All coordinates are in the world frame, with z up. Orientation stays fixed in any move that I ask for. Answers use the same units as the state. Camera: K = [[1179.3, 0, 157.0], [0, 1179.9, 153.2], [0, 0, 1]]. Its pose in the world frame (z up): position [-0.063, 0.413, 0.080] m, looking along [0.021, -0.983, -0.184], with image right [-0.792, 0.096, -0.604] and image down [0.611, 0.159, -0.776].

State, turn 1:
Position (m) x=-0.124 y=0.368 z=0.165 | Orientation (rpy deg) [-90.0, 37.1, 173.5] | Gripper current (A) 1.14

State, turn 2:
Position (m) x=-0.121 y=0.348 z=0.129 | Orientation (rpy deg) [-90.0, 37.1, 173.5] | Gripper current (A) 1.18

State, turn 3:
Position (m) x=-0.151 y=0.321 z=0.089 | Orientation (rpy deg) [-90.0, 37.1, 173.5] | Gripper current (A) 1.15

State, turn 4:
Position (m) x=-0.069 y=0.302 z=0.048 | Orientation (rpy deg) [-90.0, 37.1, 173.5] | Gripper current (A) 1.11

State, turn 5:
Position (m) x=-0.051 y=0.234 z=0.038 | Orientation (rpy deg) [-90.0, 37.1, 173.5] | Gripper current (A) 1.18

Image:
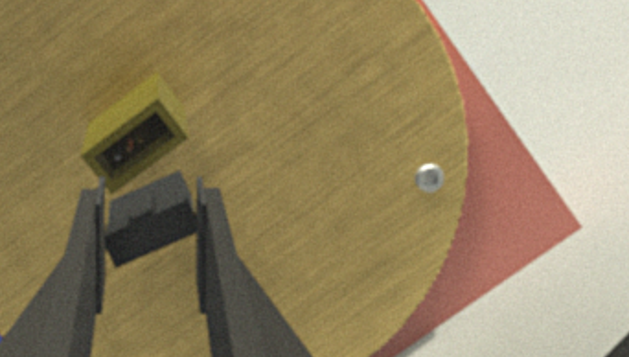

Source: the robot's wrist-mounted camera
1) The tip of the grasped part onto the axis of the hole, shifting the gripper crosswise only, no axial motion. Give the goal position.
x=-0.053 y=0.234 z=0.046
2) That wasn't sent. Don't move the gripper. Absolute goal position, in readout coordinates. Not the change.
x=-0.051 y=0.234 z=0.038
